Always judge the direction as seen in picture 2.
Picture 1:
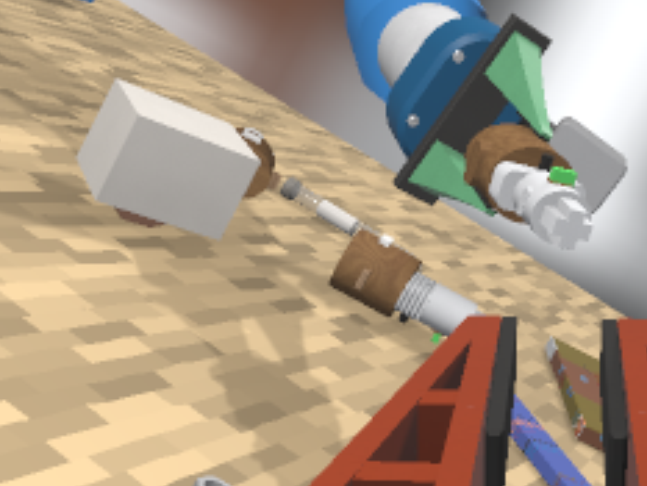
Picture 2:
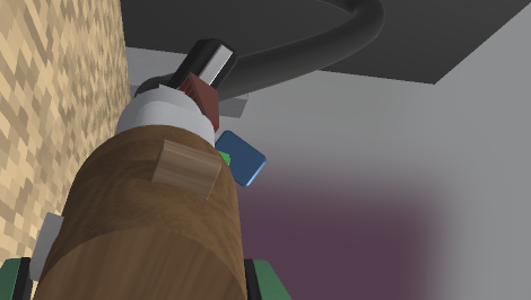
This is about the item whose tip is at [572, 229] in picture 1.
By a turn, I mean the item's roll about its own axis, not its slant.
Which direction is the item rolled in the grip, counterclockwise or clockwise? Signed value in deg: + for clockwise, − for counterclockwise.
17
